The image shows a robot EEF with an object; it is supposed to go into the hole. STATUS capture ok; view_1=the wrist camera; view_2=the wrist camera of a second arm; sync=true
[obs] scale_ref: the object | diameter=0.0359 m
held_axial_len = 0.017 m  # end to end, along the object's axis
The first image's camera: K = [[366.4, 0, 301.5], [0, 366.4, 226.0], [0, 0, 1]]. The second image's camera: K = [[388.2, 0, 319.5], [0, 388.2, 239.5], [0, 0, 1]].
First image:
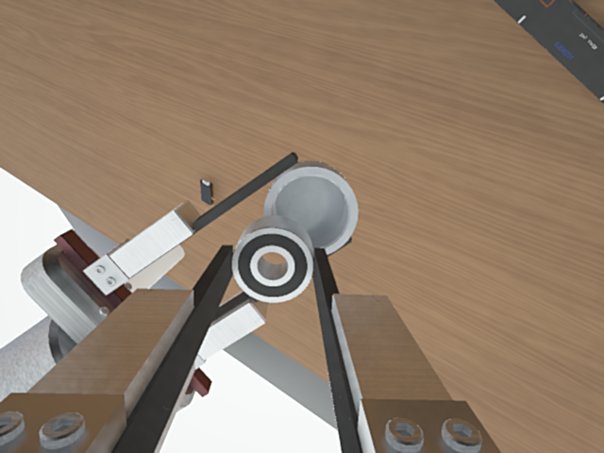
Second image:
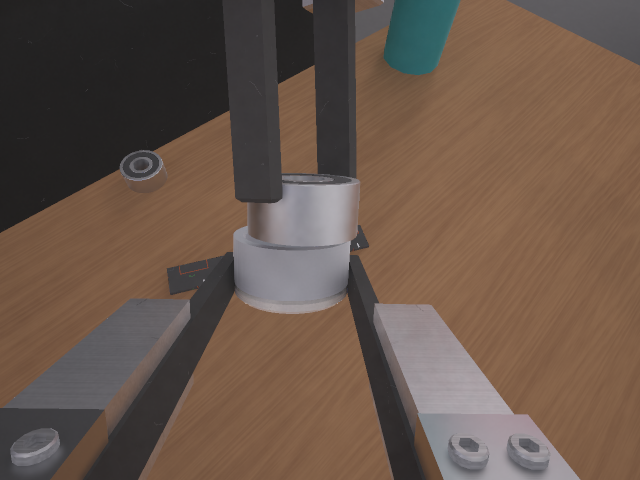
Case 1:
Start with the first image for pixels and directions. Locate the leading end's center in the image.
(275, 251)
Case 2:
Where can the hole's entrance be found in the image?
(310, 213)
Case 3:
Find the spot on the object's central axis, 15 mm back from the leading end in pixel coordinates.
(273, 264)
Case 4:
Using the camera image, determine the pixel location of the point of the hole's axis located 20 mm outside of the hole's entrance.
(311, 226)
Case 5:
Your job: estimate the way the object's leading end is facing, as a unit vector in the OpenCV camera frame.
[0.00, -0.31, 0.95]
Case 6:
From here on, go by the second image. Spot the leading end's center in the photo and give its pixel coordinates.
(302, 231)
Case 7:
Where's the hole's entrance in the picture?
(292, 233)
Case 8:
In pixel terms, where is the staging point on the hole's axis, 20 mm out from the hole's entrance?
(293, 182)
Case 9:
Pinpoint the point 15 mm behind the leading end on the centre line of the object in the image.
(303, 186)
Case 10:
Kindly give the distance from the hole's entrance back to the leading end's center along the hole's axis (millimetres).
6.9 mm
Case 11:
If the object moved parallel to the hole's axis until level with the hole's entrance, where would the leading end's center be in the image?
(302, 251)
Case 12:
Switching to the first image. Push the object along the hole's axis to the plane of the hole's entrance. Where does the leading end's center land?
(276, 246)
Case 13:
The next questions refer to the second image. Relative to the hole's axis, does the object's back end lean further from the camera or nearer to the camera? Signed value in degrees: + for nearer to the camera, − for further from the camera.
0
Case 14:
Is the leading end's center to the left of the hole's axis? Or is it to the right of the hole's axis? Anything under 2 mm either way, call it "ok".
right
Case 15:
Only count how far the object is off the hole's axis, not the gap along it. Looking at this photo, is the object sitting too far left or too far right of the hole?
It's sitting too far right.
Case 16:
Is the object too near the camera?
Yes
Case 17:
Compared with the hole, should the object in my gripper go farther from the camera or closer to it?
It should go farther from the camera.
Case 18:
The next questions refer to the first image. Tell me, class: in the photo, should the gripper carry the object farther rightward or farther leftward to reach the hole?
It should carry it farther rightward.
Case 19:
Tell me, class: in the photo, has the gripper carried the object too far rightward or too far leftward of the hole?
It has carried it too far leftward.
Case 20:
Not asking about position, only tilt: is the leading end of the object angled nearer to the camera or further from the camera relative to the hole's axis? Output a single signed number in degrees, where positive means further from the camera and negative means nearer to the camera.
0
